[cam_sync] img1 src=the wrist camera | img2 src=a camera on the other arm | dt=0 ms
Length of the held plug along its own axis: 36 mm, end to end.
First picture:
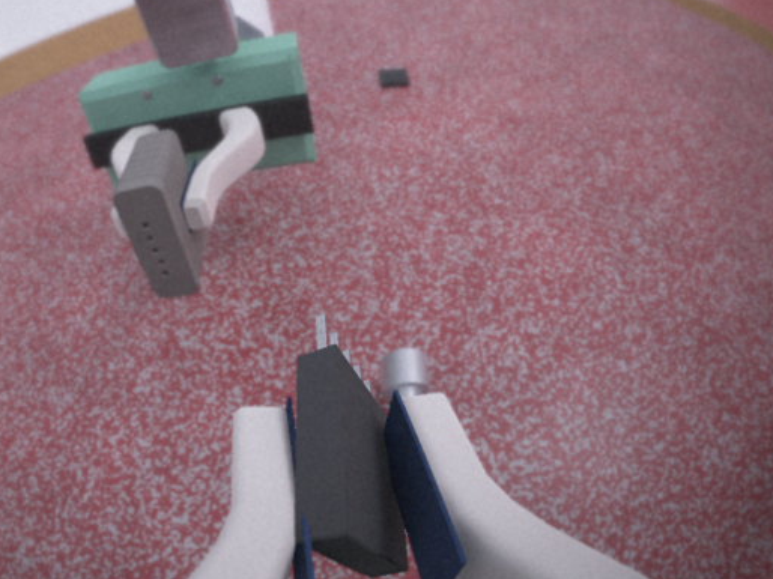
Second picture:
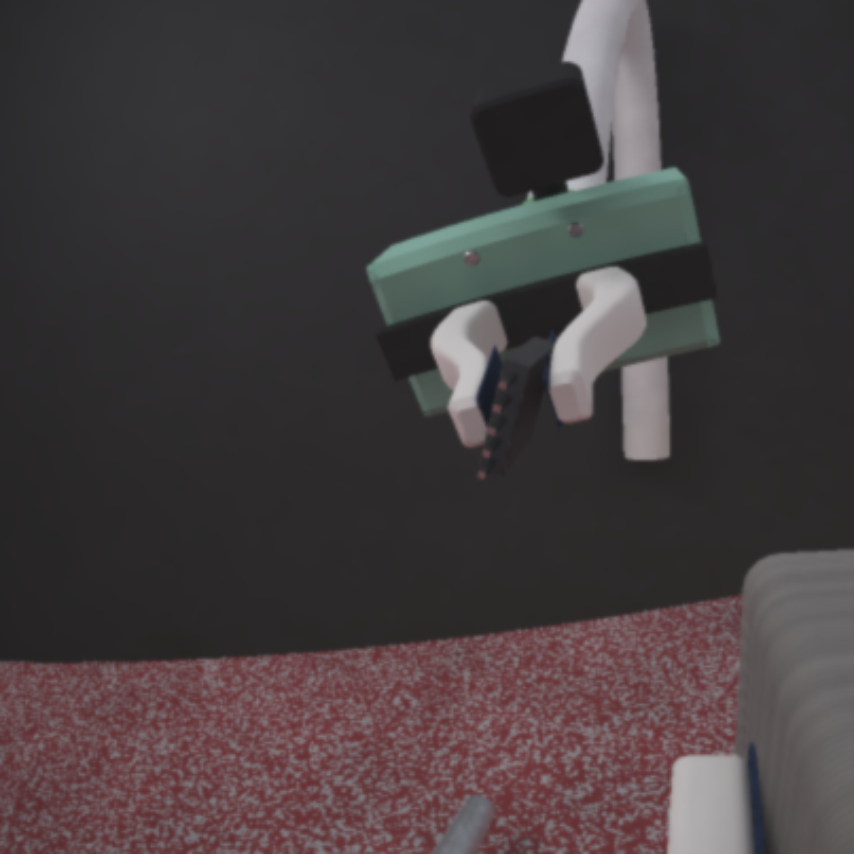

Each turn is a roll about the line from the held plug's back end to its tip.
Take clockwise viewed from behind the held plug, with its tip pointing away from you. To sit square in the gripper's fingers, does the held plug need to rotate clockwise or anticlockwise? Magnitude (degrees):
31° clockwise
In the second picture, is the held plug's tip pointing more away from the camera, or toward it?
Toward
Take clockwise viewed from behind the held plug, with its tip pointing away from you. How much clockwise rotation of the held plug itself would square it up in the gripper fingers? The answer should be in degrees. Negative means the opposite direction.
31
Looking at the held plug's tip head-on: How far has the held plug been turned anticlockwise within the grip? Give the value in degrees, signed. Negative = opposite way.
-31
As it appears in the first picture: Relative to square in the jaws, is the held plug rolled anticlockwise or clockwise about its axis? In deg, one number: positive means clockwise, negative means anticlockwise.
-31
